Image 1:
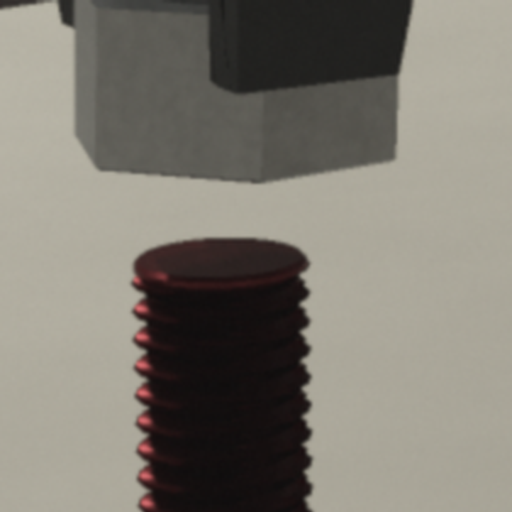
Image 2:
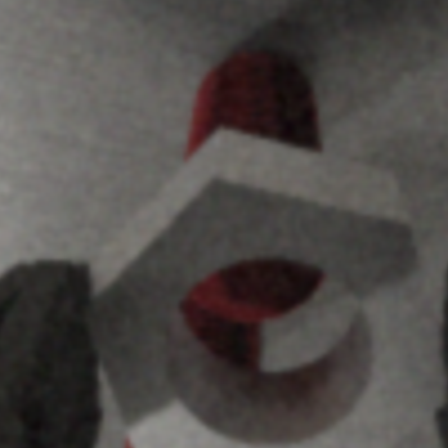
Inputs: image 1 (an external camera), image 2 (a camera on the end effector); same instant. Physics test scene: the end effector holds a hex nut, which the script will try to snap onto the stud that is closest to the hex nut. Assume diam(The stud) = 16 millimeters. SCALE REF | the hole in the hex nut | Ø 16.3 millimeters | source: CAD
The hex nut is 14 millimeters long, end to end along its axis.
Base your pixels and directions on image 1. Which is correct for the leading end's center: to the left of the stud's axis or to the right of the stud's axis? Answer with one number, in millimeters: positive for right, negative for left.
+1.2
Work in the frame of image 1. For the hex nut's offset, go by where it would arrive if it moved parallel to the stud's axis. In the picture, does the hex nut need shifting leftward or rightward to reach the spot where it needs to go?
It needs shifting leftward.
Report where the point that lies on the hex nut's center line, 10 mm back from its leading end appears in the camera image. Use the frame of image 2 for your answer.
(269, 336)
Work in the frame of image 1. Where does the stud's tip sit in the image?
(219, 256)
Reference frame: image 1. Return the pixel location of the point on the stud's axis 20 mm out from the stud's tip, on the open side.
(214, 27)
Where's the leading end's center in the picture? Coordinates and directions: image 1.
(231, 149)
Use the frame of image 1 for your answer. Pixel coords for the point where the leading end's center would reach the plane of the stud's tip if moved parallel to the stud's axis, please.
(234, 259)
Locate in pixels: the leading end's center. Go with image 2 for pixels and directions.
(268, 288)
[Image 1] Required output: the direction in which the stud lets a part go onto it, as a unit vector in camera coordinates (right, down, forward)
[0.06, 0.94, 0.34]
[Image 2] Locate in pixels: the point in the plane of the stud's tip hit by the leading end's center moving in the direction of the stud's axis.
(268, 245)
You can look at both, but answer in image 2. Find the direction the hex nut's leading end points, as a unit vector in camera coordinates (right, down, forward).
[0.00, -0.47, 0.88]
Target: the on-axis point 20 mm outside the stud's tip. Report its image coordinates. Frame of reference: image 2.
(248, 349)
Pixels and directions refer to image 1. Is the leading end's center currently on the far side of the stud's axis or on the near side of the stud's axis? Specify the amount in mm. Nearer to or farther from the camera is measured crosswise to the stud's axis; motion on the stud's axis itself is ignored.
1.2 mm to the near side
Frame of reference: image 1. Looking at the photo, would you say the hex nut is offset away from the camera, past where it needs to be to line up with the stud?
No
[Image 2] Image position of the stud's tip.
(251, 251)
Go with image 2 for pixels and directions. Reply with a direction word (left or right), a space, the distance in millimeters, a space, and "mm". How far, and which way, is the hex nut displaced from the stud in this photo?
right 1.6 mm
